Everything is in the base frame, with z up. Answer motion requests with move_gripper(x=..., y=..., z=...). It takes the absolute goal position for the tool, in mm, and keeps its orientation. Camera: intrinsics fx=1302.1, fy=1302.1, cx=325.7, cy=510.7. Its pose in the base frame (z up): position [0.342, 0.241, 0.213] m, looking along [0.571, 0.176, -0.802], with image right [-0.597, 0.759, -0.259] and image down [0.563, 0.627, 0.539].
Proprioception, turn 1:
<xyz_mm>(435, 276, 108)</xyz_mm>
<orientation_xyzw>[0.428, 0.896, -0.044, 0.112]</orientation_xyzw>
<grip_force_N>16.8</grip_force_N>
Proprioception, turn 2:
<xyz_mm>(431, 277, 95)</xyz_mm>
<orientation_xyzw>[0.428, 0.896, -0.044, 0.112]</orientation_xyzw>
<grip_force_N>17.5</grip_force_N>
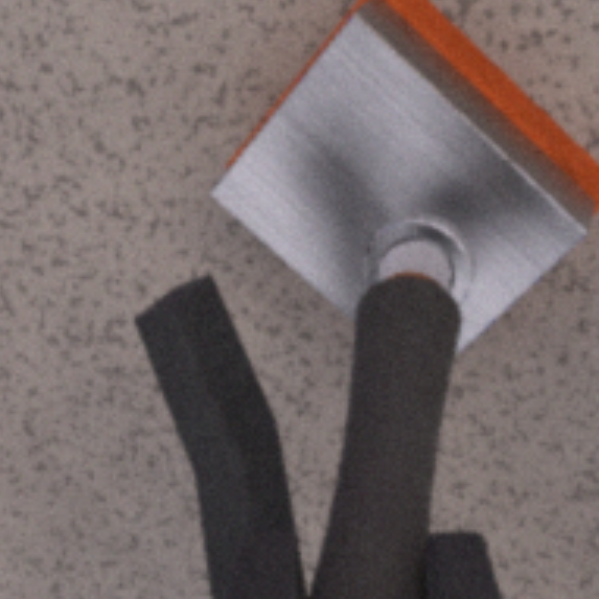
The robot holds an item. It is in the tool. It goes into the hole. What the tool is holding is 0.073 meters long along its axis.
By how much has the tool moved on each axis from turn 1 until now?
(-4, 1, -13)
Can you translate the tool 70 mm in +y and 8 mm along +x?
move_gripper(x=439, y=347, z=95)
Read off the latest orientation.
[0.428, 0.896, -0.044, 0.112]
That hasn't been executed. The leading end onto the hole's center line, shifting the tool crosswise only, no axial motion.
move_gripper(x=436, y=279, z=95)
